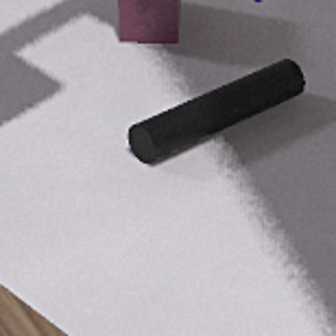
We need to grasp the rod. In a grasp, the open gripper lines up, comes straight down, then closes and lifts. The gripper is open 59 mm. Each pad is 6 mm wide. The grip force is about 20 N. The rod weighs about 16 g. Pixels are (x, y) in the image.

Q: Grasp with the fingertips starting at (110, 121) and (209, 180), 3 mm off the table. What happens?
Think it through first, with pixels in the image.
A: Way in: clear.
The fingers overlap it by 14 mm from their tips.
Width at the pads: 15 mm
Once gripped, the pads press on it head-on.
Weight: about 16 g
Center of mass: (219, 109), 33 mm horizontally from the middle of where it's gripped
The pads can hold that.
Answer: It's held firmly, and lifts cleanly.
